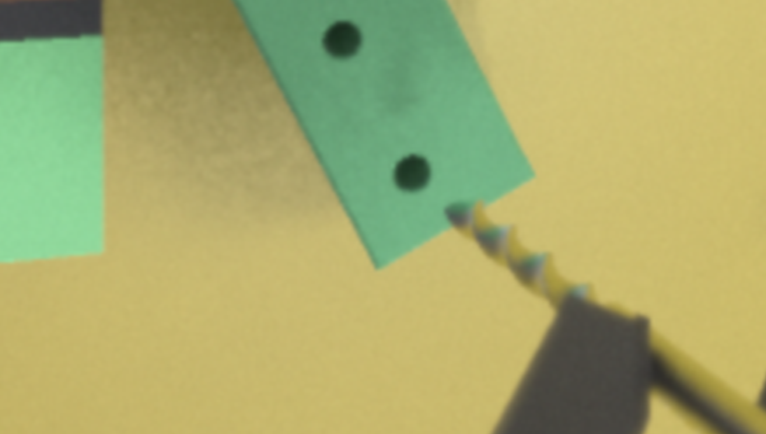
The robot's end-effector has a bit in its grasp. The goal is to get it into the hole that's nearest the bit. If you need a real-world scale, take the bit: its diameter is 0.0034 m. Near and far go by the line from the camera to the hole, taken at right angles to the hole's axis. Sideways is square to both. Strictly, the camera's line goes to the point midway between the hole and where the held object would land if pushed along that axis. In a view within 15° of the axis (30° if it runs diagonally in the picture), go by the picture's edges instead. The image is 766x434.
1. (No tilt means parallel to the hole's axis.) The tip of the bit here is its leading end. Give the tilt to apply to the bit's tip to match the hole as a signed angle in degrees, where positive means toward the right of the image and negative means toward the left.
+9°
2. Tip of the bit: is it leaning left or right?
Left.
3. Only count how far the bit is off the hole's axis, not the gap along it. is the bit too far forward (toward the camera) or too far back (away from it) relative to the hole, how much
too far forward, 3 mm
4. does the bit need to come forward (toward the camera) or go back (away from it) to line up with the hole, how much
back, 3 mm
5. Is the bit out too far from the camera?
No
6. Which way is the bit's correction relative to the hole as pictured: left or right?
Left
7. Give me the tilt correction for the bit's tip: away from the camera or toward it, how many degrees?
Toward the camera, 2°
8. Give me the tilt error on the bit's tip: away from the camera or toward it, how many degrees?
Away from the camera, 2°
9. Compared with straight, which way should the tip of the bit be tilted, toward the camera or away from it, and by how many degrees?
Toward the camera, 2°
